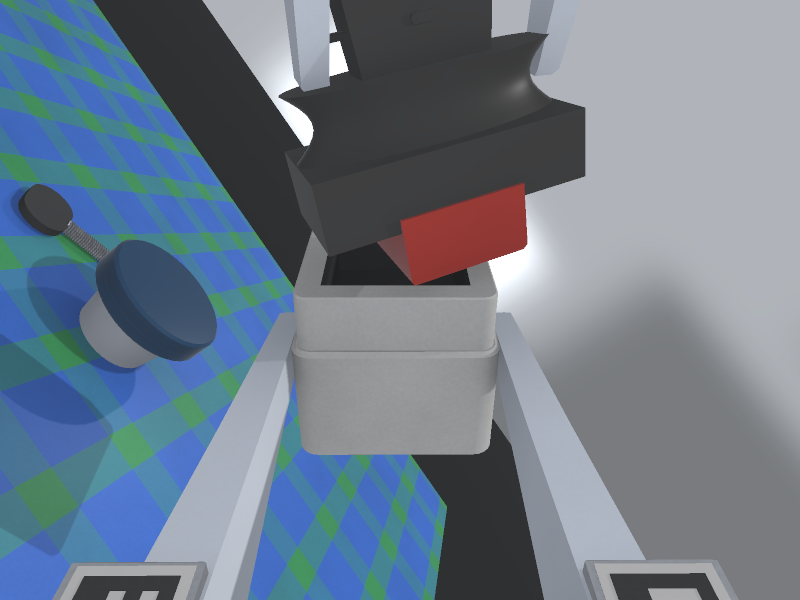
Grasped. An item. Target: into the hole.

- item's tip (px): (445, 244)
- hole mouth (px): (395, 253)
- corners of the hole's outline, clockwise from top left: (336, 228), (454, 228), (466, 283), (324, 283)
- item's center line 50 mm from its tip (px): (413, 10)
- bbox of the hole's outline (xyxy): [324, 228, 466, 283]
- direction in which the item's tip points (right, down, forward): [0.16, 0.84, 0.52]
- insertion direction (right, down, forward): [0.00, 0.87, 0.50]
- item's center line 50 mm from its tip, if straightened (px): (456, 5)
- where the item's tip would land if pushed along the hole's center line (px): (444, 261)
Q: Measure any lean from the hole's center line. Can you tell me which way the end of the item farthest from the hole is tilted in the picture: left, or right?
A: Left
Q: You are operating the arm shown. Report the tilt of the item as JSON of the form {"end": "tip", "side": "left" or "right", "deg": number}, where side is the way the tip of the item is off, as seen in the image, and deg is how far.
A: {"end": "tip", "side": "right", "deg": 9.4}
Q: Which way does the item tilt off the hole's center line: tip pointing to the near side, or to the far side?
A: far side
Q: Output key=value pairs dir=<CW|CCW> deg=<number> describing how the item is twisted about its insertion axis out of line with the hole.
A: dir=CCW deg=20.2
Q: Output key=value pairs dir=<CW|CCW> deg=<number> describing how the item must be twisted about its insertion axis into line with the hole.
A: dir=CW deg=20.2
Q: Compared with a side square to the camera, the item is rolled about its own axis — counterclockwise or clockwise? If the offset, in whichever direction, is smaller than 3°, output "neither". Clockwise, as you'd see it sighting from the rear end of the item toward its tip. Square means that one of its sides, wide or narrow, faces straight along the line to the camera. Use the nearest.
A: counterclockwise
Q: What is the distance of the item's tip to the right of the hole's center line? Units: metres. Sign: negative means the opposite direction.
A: 0.0118
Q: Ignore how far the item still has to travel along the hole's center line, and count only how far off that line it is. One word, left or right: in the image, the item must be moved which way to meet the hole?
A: left
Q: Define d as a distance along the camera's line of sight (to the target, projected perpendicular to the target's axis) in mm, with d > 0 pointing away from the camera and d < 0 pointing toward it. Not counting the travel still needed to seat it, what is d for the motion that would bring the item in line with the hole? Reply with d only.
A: 4.0
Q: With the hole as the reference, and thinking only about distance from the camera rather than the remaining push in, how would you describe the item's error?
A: Closer to the camera than the target
